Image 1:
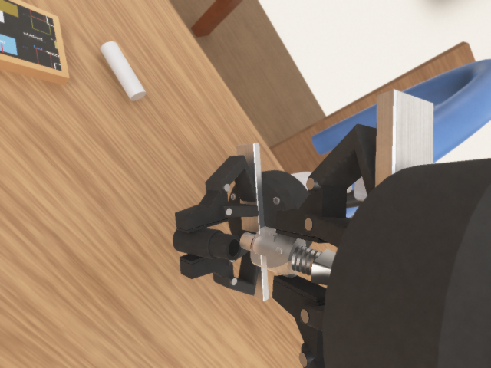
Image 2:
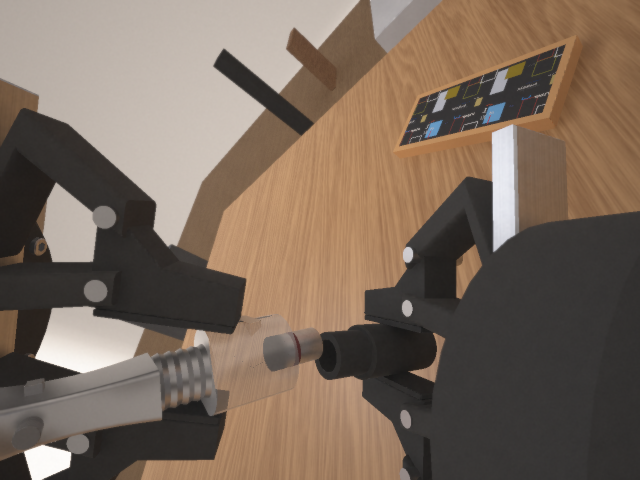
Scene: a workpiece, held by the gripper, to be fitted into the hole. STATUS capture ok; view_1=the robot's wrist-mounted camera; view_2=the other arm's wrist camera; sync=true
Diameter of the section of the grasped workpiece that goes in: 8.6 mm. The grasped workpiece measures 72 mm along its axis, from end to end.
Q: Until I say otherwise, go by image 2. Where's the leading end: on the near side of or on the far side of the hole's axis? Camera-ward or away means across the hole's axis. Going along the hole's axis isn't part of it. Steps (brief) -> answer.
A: Image 2: leading end at (314, 342), hole at (326, 355)
Image 1: leading end at (244, 240), hole at (234, 247)
Let g be the gap along the axis, d the offset away from image 2's camera, and s the offset downward in image 2
s ≈ -3.8 mm
In image 2 it looks 2.9 mm out along the axis: 0.81 g + 0.58 d + 0.01 s = 2.9
In image 1 it looks 4.5 mm out along the axis: 0.81 g - 0.46 d + 0.37 s = 4.5
Solving: g = 5.7 mm, d = -2.9 mm
Answer: Near side
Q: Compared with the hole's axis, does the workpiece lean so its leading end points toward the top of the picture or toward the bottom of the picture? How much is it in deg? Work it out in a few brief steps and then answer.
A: Leading end at (314, 342)
50 mm back along its center line: (101, 396)
If it were straight, that would be at (102, 362)
The difference has a component of 34.2 px toward the bottom of the picture
At about 5.46 px/mm, that's 34.2 / 5.46 = 6.3 mm
Its tail end leans asin(6.3 / 50) = 7° that way, so its leading end points toward the top of the picture
Answer: Up, 7°
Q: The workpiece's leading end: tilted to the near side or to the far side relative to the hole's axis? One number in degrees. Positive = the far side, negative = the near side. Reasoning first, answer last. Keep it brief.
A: If it were straight, the workpiece would be seen about 56° from end-on
It's seen about 60° from end-on
Its tail end leans 60 - 56 = 4° to the far side, so its leading end points to the near side
Answer: -4
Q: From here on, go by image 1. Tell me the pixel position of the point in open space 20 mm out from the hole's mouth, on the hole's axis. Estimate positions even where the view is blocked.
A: (266, 253)
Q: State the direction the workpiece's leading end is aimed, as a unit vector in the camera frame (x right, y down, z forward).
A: [-0.81, -0.14, 0.57]
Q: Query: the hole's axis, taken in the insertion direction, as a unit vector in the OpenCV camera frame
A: [-0.82, -0.01, 0.57]
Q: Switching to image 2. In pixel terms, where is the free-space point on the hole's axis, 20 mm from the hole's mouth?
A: (263, 363)
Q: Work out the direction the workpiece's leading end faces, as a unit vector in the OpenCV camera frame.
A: [0.83, -0.05, 0.55]
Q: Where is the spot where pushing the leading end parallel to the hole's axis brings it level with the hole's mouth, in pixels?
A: (331, 341)
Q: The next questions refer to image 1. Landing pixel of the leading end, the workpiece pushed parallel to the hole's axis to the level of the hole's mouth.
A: (235, 238)
